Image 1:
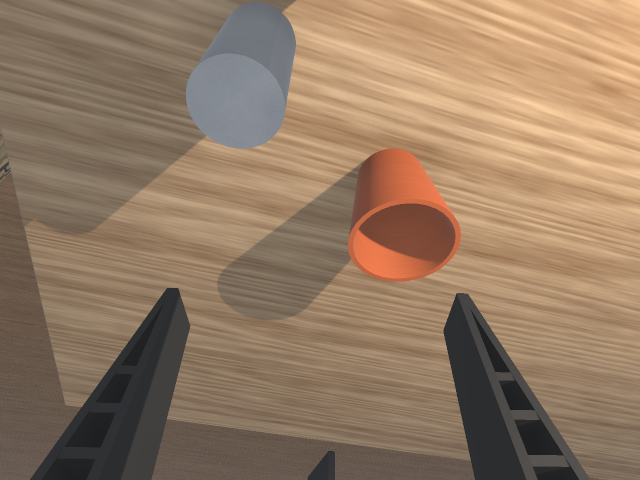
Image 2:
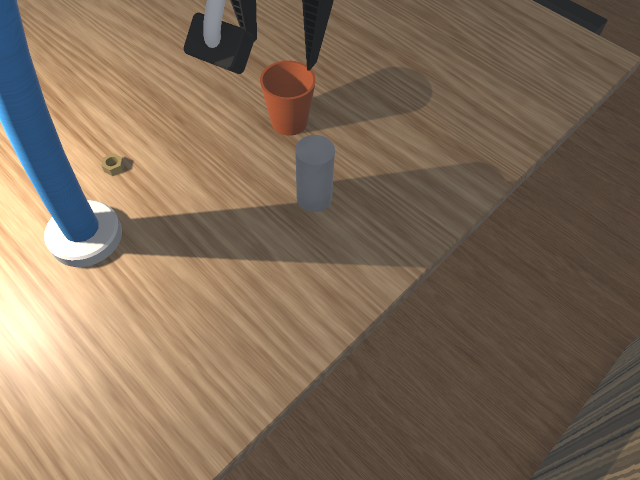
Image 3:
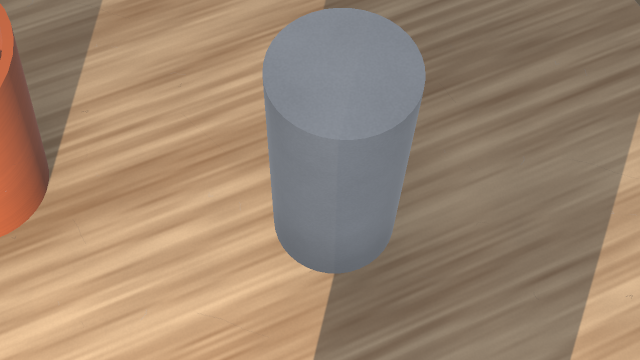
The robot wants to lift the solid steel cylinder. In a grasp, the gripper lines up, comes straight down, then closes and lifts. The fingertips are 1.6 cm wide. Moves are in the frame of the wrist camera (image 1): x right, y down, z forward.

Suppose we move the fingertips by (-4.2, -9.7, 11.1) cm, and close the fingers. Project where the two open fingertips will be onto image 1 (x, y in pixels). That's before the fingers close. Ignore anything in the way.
(174, 91) and (304, 93)

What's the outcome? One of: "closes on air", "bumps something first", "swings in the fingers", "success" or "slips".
success

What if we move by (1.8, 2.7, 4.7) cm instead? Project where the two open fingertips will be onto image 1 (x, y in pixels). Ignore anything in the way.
(273, 359) and (457, 362)

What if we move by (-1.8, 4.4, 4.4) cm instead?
(175, 407) and (363, 410)

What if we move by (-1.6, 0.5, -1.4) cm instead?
(93, 341) and (398, 347)

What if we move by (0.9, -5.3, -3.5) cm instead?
(171, 39) and (562, 47)

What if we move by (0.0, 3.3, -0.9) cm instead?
(172, 454) and (461, 459)

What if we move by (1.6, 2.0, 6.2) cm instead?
(273, 332) and (442, 335)

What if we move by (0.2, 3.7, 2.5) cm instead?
(215, 411) and (430, 415)

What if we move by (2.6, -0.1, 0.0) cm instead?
(283, 302) and (548, 307)
